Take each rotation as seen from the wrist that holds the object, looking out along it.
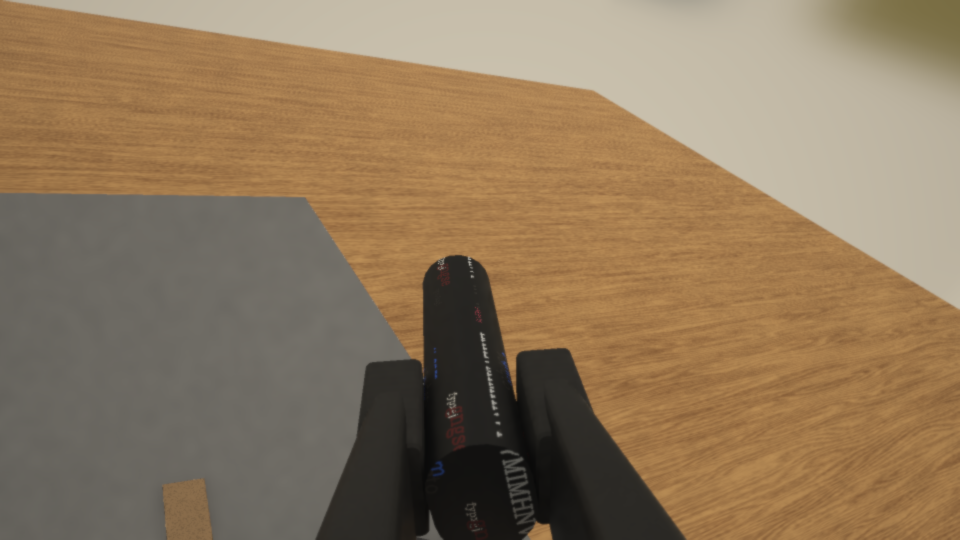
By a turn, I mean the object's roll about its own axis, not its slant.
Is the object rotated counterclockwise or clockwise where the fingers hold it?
counterclockwise
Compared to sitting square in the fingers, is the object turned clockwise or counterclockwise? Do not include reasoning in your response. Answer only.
counterclockwise
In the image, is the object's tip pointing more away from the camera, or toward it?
away
